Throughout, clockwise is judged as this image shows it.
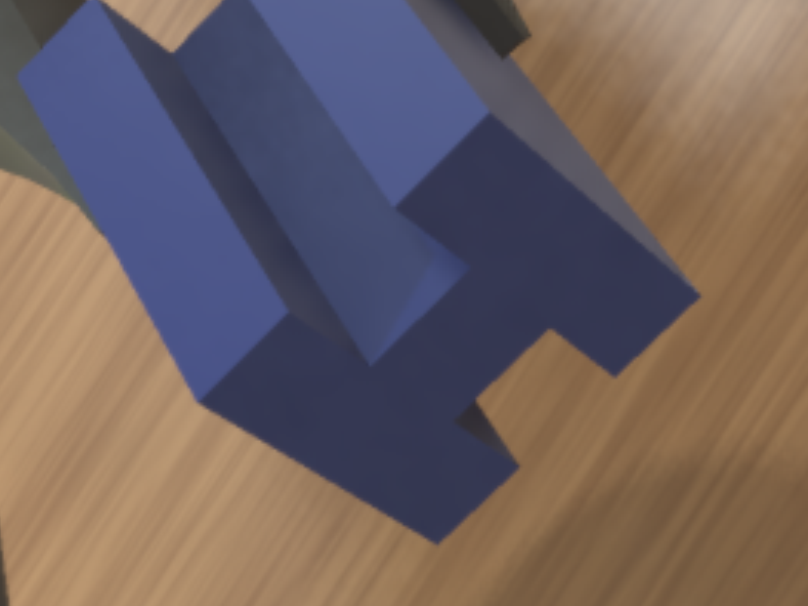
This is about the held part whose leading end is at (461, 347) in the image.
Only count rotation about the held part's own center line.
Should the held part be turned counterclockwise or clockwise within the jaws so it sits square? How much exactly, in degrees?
clockwise, 7 deg
